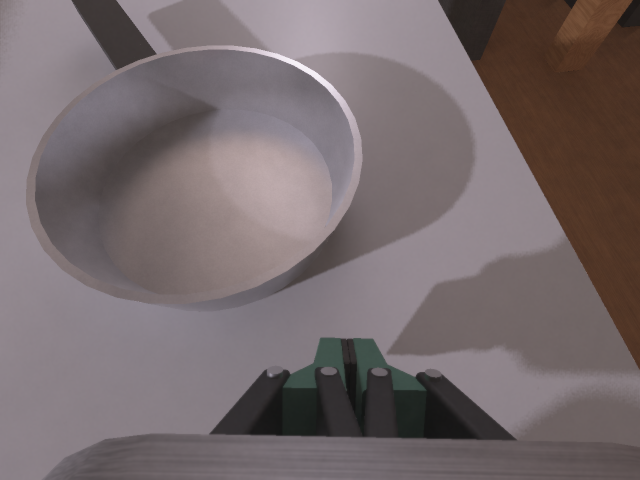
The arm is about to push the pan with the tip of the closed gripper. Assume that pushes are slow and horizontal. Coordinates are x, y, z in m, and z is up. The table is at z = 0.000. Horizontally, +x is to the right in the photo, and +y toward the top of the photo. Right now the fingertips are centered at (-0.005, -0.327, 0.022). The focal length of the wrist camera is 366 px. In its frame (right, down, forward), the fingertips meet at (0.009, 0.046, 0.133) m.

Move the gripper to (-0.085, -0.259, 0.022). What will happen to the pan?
It slides, and turns clockwise by about 25° (seen from above).

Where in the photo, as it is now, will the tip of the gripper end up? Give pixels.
(162, 208)
